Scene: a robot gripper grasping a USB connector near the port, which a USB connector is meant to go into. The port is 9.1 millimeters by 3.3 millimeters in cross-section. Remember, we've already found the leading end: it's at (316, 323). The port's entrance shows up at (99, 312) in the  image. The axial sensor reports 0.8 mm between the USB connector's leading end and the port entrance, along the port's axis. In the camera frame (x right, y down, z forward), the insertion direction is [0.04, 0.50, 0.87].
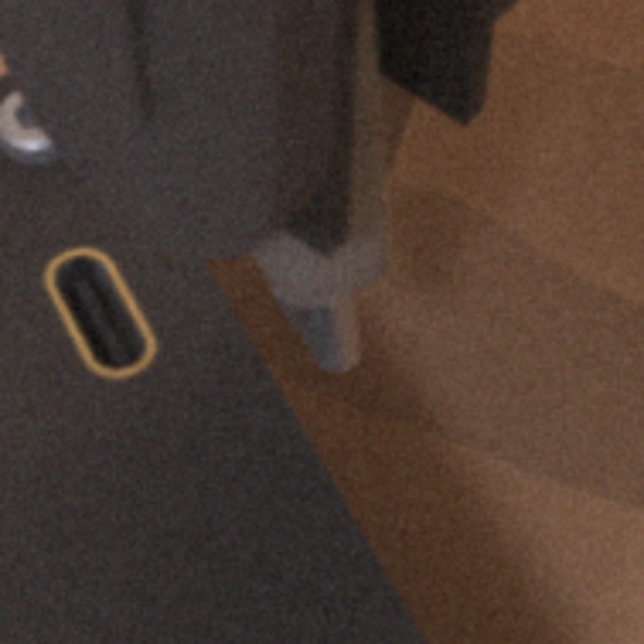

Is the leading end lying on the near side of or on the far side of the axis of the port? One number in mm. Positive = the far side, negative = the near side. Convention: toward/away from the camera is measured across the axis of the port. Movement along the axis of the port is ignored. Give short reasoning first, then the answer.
Leading end at (316, 323), port at (99, 312)
Gap along the axis ≈ 0.8 mm
Pushed straight in, it lands at (316, 332)
Its miss has a component of 41.8 px to the near side
Scale that way ≈ 13.79 px/mm
Offset = 41.8 / 13.79 = 3.0 mm
Answer: -3.0
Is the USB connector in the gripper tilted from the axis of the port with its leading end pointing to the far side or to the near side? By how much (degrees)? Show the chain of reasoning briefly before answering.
If it were straight, the USB connector would be seen about 39° from end-on
It's seen about 42° from end-on
Its rear end leans 42 - 39 = 3° to the far side, so its leading end points to the near side
Answer: near side, 3°
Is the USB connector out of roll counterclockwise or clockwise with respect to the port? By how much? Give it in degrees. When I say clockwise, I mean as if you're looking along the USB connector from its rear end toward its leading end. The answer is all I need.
counterclockwise, 1°
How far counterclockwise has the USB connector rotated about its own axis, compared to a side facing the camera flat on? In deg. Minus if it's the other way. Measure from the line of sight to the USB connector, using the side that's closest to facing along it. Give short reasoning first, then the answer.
Across its leading end, its midline runs from (296, 332) to (336, 315)
Square to the camera, that would run from (294, 326) to (338, 320)
So it's rolled about 20° counterclockwise
Answer: 20
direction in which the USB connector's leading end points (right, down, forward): [0.10, 0.55, 0.83]
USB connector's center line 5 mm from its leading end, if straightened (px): (314, 265)
